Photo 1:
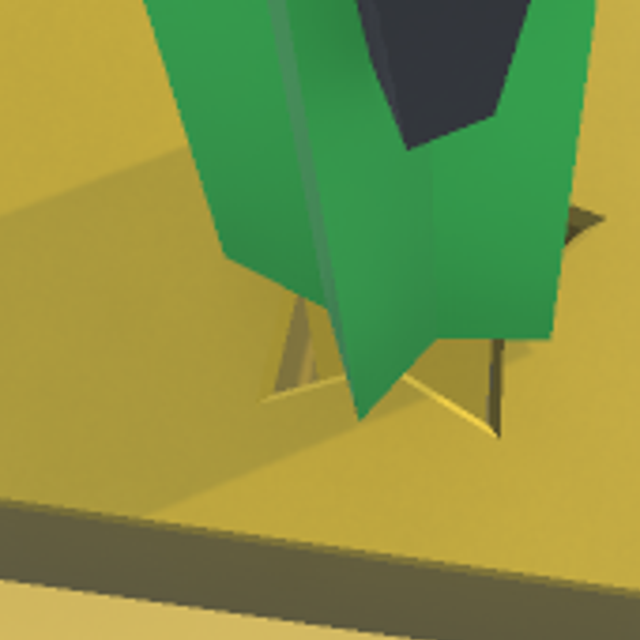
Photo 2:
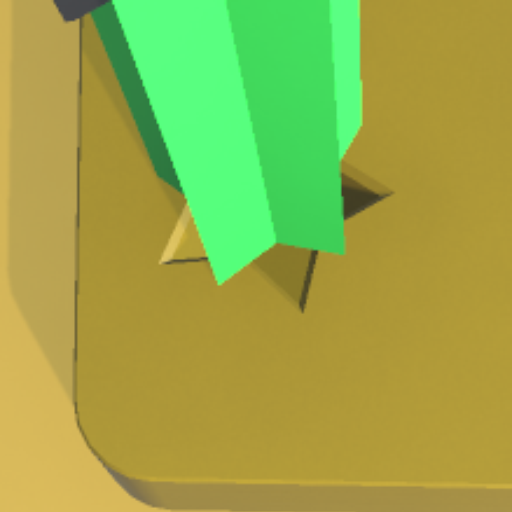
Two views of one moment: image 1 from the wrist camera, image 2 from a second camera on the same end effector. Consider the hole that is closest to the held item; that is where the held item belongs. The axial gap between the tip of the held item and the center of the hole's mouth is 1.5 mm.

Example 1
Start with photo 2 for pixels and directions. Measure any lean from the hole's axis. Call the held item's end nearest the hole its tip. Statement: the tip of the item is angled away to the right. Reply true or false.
true
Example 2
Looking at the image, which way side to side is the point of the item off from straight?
Right
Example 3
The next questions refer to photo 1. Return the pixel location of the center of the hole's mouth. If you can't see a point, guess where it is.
(401, 254)
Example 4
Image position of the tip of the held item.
(401, 243)
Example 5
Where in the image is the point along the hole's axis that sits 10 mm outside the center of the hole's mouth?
(397, 176)
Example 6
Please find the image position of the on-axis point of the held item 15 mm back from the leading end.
(392, 135)
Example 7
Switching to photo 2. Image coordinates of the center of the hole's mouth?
(265, 189)
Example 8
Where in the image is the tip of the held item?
(264, 183)
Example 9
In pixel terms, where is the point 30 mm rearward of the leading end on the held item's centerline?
(229, 15)
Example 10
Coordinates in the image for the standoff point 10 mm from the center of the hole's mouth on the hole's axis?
(262, 144)
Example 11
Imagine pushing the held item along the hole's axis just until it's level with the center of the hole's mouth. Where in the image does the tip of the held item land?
(265, 189)
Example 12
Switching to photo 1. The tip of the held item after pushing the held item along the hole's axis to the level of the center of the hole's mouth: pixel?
(401, 254)
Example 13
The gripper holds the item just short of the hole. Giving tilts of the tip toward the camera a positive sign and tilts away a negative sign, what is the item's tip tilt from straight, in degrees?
-5°
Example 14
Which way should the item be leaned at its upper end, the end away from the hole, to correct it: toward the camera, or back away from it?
Back away from it
